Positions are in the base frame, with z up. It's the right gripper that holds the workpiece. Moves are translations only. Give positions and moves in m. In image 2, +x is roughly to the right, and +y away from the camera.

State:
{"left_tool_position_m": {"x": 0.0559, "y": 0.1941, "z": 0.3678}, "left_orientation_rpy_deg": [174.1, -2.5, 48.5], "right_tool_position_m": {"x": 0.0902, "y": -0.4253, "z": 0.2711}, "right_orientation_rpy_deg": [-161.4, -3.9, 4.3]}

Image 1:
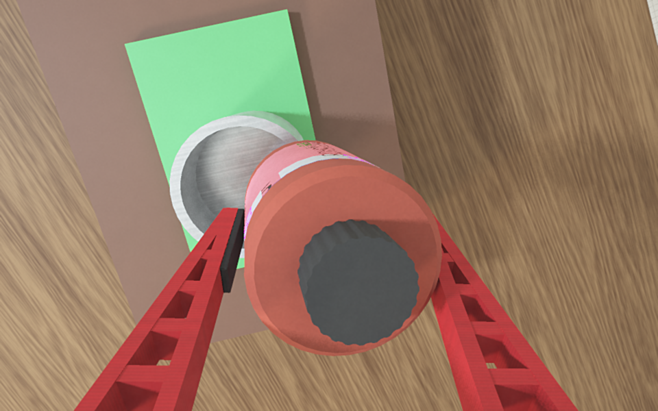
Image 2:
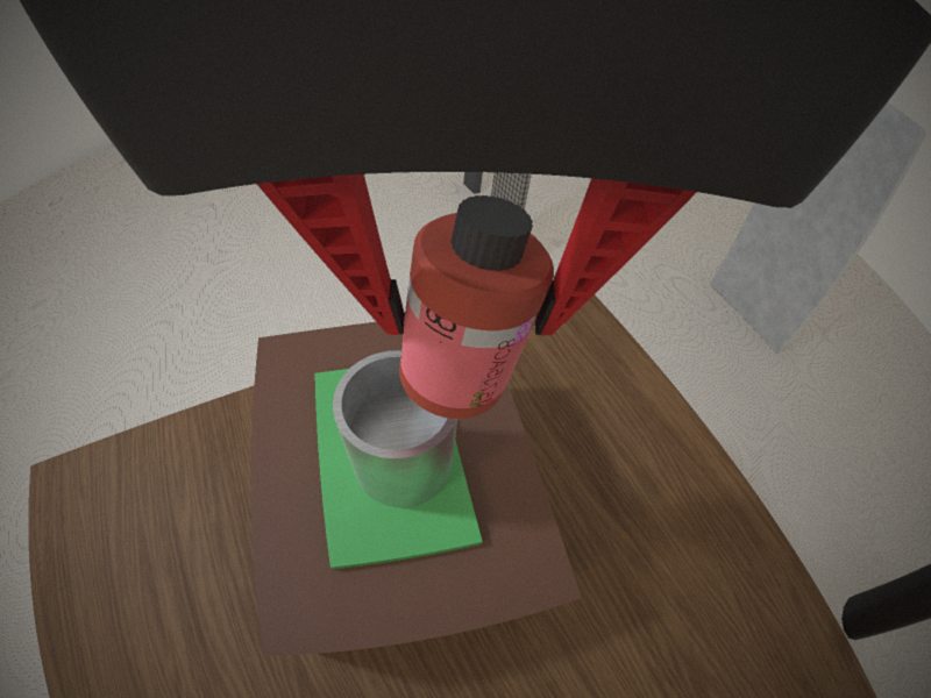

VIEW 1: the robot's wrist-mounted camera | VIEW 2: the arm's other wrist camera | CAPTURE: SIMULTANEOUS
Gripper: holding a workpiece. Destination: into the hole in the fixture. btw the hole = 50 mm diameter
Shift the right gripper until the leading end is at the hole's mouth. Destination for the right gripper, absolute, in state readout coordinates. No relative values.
{"x": 0.0659, "y": -0.4273, "z": 0.2500}
